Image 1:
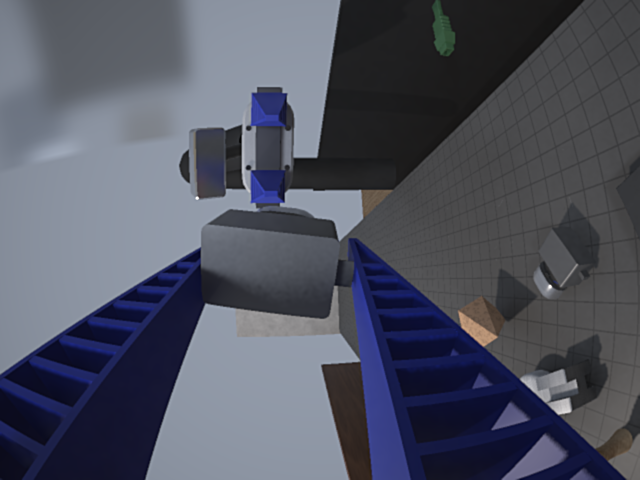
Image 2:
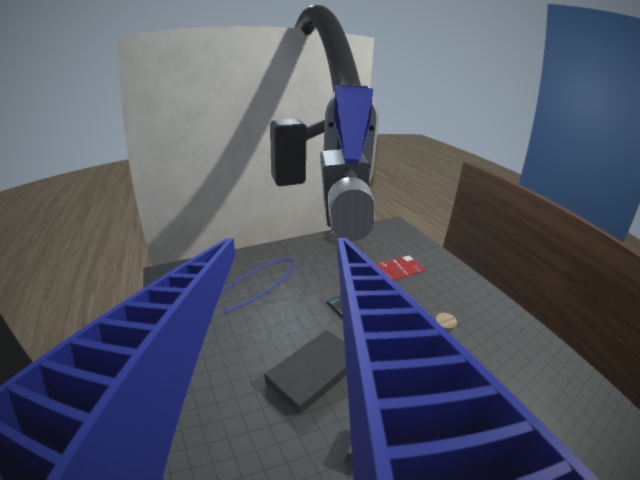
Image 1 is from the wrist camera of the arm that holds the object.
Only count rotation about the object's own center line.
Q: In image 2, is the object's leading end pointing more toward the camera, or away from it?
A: toward
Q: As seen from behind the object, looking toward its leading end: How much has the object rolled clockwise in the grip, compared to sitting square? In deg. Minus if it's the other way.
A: 7
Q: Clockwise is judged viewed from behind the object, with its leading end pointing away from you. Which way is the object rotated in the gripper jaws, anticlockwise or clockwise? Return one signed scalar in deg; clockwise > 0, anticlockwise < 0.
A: 7
